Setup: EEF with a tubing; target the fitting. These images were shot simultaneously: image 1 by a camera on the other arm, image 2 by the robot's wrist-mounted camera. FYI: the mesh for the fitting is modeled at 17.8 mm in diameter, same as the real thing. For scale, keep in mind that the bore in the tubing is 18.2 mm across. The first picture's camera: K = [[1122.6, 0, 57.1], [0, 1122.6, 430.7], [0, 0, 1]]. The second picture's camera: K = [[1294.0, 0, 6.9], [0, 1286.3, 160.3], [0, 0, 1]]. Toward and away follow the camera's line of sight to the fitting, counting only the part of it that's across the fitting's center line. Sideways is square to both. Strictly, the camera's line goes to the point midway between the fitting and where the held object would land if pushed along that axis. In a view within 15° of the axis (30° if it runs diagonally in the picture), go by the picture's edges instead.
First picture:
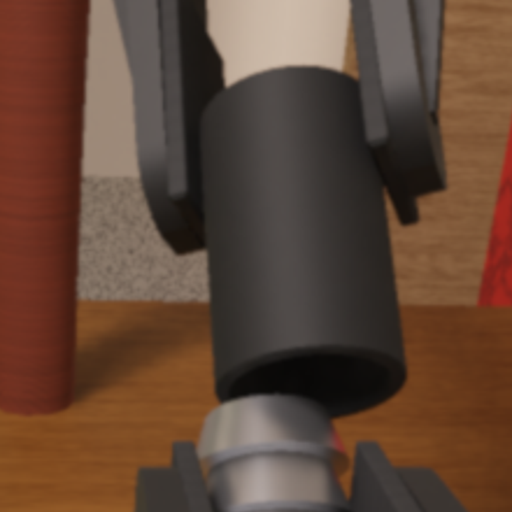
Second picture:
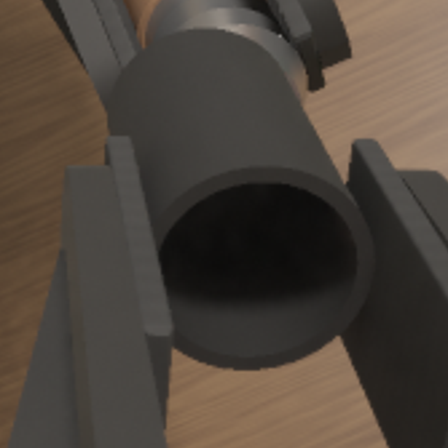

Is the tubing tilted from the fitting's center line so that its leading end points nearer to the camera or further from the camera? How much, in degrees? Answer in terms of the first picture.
0 deg
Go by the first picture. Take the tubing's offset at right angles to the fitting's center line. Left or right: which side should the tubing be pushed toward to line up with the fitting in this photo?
left
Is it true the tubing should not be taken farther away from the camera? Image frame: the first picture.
No
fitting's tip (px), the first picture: (265, 419)
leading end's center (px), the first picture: (309, 388)
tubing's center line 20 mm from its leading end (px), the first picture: (295, 235)
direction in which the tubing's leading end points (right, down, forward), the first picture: [0.00, 0.93, -0.37]
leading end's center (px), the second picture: (199, 114)
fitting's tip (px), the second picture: (242, 113)
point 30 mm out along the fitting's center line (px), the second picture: (295, 235)
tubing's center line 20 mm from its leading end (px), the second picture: (226, 191)
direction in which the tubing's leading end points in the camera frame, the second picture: [-0.01, -0.43, 0.90]
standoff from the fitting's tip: 2.4 mm
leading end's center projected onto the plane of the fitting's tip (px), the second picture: (196, 106)
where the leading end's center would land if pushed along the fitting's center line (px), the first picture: (311, 408)
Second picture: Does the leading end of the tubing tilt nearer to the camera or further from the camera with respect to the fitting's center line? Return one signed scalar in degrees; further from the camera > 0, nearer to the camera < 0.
0
